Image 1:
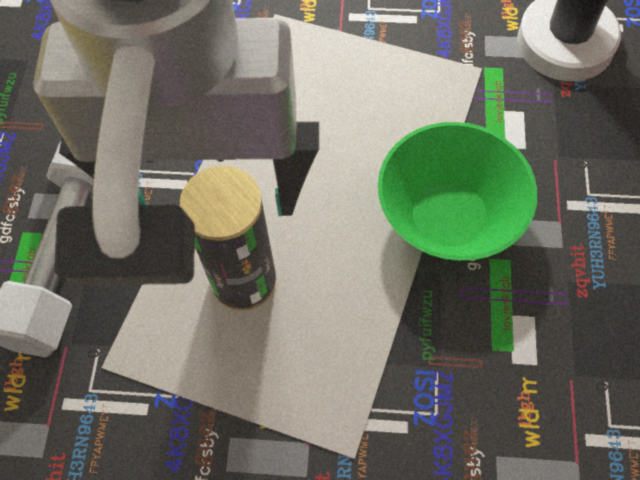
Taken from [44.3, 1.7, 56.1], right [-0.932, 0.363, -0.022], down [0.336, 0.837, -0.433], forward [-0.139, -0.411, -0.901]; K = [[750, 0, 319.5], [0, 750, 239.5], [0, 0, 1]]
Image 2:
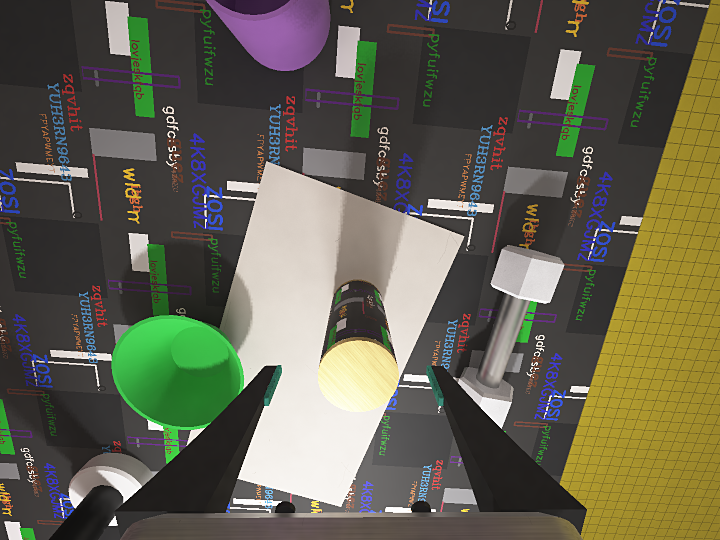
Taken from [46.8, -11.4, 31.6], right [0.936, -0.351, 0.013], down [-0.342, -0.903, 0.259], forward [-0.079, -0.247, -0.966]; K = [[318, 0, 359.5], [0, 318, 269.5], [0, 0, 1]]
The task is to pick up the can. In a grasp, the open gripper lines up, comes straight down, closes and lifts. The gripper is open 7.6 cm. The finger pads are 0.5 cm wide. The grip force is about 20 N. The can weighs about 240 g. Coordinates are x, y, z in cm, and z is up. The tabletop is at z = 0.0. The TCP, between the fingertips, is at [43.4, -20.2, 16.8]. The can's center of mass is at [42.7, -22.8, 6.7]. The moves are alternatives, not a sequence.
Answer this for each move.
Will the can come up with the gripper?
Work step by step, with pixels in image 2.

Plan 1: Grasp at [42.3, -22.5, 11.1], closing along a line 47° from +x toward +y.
Open fingertips: [332, 398] and [372, 311]
Their height above the table: 11.1 cm
Way in: clear.
The fingers overlap it by 2.3 cm from their tips.
Width at the pads: 5.2 cm
Once gripped, the pads press on it about 5° from head-on.
Weight: about 240 g
Center of mass: [357, 331], 0.5 cm horizontally from the middle of where it's gripped
The pads can hold that.
Answer: Yes.

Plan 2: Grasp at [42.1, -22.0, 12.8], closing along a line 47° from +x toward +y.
Open fingertips: [325, 409] and [368, 315]
Their height above the table: 12.8 cm
Way in: clear.
The fingers overlap it by 0.6 cm from their tips.
Width at the pads: 4.9 cm
Once gripped, the pads press on it about 15° from head-on.
Weight: about 240 g
Center of mass: [357, 331], 1.0 cm horizontally from the middle of where it's gripped
The pads can hold that.
Answer: Yes.

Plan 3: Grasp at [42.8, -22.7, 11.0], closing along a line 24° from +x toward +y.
Open fingertips: [322, 387] and [398, 321]
Their height above the table: 11.0 cm
Way in: clear.
The fingers overlap it by 2.4 cm from their tips.
Width at the pads: 5.2 cm
Once gripped, the pads press on it head-on.
Weight: about 240 g
Center of mass: [357, 331], 0.2 cm horizontally from the middle of where it's gripped
The pads can hold that.
Answer: Yes.

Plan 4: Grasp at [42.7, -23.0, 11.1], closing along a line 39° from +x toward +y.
Open fingertips: [334, 399] and [387, 317]
Their height above the table: 11.1 cm
Way in: clear.
The fingers overlap it by 2.3 cm from their tips.
Width at the pads: 5.2 cm
Once gripped, the pads press on it head-on.
Weight: about 240 g
Center of mass: [357, 331], 0.1 cm horizontally from the middle of where it's gripped
The pads can hold that.
Answer: Yes.

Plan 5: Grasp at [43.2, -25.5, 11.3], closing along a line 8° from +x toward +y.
Open fingertips: [331, 409] and [423, 366]
Their height above the table: 11.3 cm
Way in: clear.
The fingers overlap it by 2.1 cm from their tips.
They only catch its edge, so the first finger pushes it aside.
Answer: No.

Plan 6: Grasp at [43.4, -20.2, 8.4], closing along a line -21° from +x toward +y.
Open fingertips: [306, 308] and [403, 309]
Their height above the table: 8.4 cm
Way in: clear.
The fingers overlap it by 5.0 cm from their tips.
They only catch its edge, so the first finger pushes it aside.
Answer: No.

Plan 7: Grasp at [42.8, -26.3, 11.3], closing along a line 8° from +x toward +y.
Open fingertips: [331, 419] and [422, 377]
Their height above the table: 11.3 cm
Way in: clear.
Between the pads: nothing. They close 0.6 cm to the side of it.
Answer: No.

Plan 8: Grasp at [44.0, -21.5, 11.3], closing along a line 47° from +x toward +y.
Open fingertips: [349, 381] and [391, 290]
Their height above the table: 11.3 cm
Way in: a finger hits the can at [350, 403].
Answer: No.
